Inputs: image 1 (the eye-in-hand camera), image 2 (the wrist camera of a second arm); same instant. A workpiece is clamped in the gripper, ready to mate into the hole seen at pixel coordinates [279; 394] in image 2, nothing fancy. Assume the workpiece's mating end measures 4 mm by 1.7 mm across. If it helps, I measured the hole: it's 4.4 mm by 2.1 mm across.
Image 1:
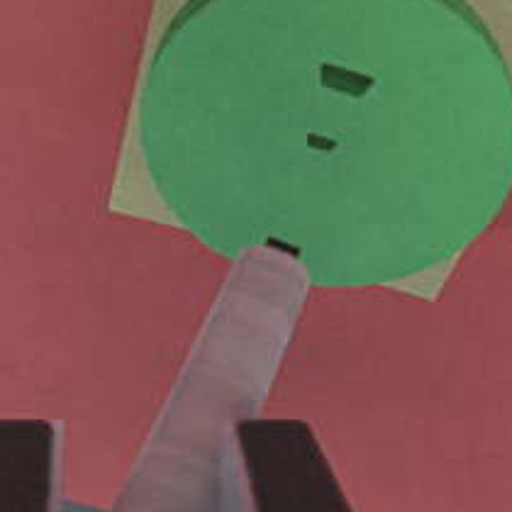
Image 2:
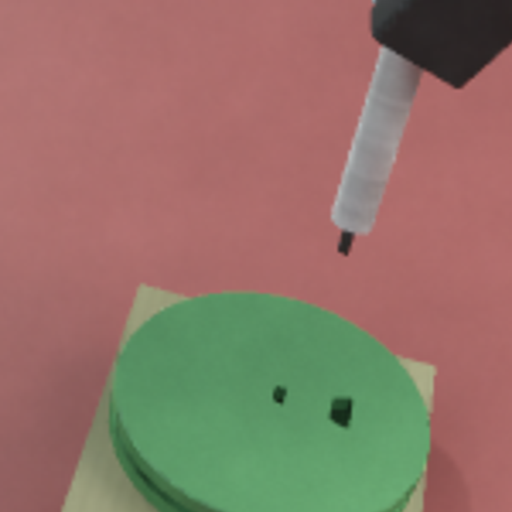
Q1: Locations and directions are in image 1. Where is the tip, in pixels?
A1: x=283, y=247

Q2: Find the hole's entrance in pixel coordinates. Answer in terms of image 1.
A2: x=320, y=143

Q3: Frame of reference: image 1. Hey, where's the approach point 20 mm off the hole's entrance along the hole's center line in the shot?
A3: x=319, y=231

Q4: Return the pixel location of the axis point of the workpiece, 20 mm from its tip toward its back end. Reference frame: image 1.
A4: x=233, y=360

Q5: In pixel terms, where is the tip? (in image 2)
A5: x=342, y=249

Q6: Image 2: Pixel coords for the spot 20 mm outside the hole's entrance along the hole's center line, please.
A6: x=307, y=306

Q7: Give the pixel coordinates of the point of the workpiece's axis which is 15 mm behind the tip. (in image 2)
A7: x=371, y=159

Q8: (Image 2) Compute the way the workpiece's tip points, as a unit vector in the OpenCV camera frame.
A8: [-0.31, 0.76, 0.57]

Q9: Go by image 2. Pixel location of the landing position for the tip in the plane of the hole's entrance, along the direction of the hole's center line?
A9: x=300, y=378

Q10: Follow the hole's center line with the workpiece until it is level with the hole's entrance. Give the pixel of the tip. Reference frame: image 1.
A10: x=291, y=116

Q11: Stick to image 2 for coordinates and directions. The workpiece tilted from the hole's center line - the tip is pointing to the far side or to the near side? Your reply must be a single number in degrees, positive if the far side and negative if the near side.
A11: -12

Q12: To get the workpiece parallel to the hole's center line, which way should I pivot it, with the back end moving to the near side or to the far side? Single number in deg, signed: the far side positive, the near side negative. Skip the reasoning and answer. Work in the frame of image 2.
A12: -12

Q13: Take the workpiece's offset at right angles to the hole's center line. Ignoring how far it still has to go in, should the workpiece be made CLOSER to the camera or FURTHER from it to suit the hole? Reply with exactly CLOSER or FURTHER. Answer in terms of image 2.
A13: CLOSER

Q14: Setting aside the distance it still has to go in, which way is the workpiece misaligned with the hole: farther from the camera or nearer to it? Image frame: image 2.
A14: Farther
